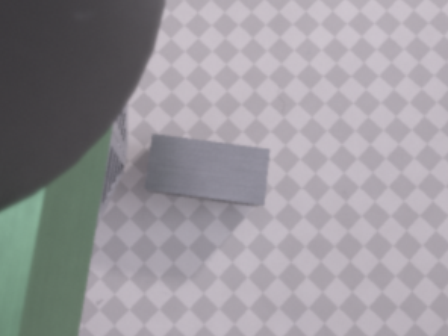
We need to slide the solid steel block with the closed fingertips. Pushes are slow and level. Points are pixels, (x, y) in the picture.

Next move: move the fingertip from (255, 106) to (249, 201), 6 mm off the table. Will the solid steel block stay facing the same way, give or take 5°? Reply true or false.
false
